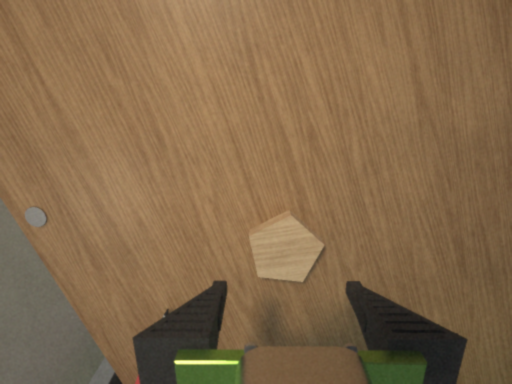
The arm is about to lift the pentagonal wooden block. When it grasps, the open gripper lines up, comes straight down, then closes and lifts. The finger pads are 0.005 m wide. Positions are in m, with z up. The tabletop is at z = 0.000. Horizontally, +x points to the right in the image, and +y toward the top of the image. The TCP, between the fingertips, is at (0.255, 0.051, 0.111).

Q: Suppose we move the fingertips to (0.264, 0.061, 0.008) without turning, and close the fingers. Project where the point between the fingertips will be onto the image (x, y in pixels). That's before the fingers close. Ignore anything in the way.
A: (286, 205)

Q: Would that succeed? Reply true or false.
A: false

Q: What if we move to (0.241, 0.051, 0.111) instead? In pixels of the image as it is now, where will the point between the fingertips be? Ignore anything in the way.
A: (259, 287)

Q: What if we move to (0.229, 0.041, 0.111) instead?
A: (237, 302)

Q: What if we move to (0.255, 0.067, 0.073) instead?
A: (281, 230)

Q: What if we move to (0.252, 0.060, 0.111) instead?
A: (281, 272)
